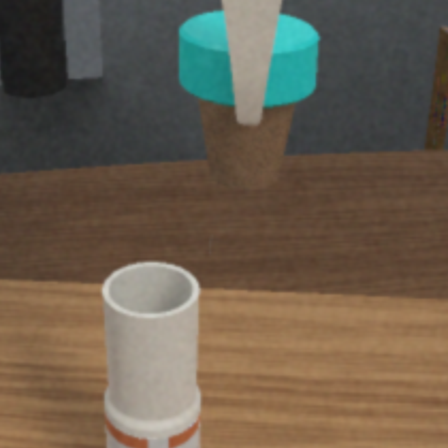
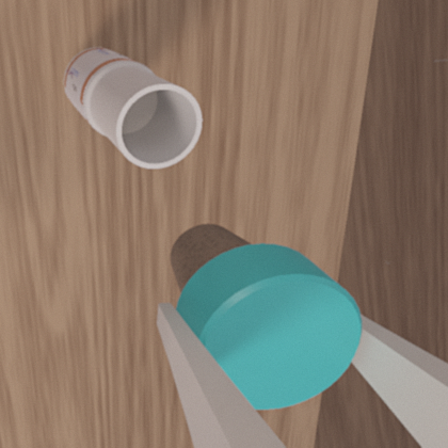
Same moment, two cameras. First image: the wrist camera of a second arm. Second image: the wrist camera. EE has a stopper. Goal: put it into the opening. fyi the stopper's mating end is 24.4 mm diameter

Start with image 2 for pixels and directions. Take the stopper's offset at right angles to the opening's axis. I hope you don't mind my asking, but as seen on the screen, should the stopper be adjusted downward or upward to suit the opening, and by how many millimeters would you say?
Upward, 26 mm
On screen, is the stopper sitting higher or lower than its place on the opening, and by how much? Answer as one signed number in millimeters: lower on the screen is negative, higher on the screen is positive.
-26 mm
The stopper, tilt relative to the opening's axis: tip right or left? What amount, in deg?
1° right
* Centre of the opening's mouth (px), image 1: (150, 288)
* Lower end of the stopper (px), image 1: (243, 173)
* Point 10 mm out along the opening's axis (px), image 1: (150, 260)
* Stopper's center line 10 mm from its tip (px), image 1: (245, 139)
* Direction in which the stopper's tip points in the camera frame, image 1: [0.05, 0.81, 0.58]
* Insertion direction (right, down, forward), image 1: [0.05, 0.82, 0.57]
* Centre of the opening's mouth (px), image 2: (159, 127)
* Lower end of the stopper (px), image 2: (203, 253)
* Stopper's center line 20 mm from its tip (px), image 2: (235, 293)
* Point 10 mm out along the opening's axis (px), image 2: (169, 135)
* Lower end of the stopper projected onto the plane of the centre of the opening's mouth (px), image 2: (156, 199)
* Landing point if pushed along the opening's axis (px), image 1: (237, 294)
